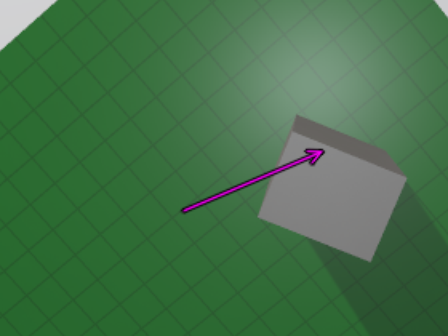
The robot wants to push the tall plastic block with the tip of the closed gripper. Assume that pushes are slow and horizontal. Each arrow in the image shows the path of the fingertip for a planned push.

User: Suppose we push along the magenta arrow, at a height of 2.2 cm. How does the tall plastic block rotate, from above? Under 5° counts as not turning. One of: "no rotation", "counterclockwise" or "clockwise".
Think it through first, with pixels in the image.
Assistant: The push goes from (183, 210) to (321, 152).
In the image, it goes mostly right.
The center of mass is at (329, 179). Projected to the push's height, it's at (328, 173).
The push's line passes above the center of mass.
Pushing right, above the center of mass, turns it clockwise.
Answer: clockwise
